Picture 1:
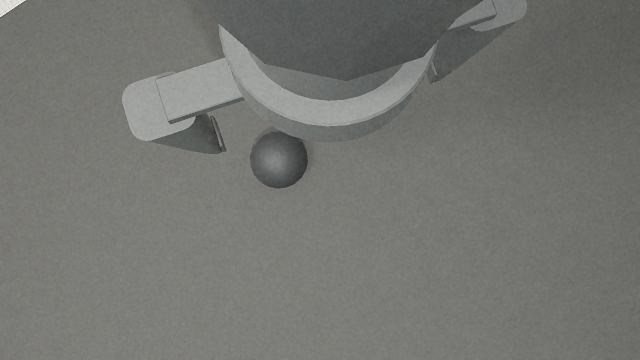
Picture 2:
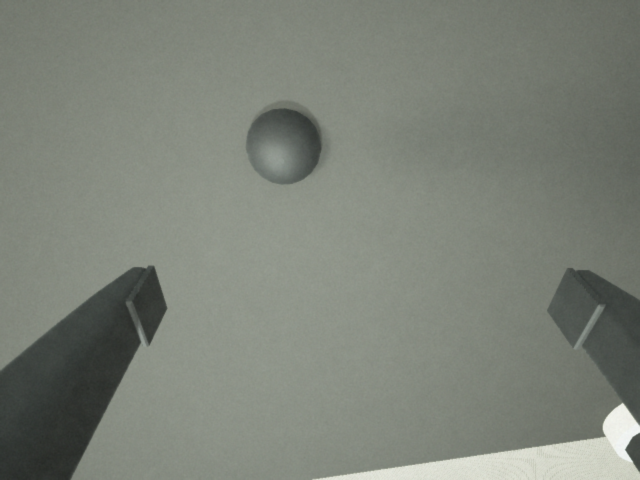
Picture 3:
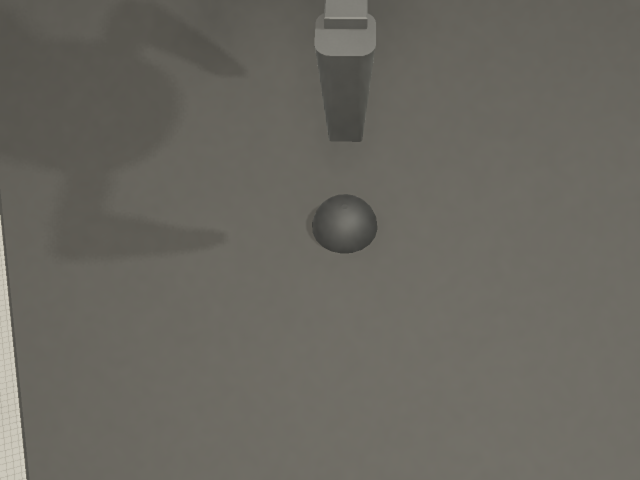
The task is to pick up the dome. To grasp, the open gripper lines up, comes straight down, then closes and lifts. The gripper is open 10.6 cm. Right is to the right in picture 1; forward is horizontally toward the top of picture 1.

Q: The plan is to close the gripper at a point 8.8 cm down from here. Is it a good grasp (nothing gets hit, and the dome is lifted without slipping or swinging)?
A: No.
